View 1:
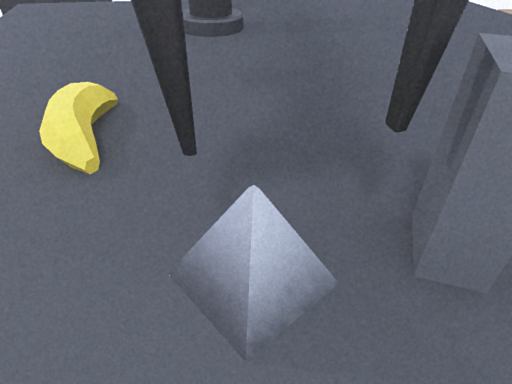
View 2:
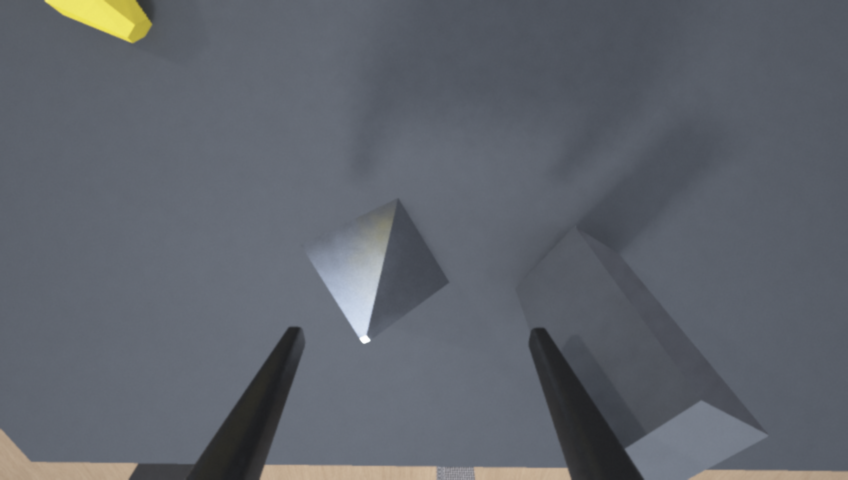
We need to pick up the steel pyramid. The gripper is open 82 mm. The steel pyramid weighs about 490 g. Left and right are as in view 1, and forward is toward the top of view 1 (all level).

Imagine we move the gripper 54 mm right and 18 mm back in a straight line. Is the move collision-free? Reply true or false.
false
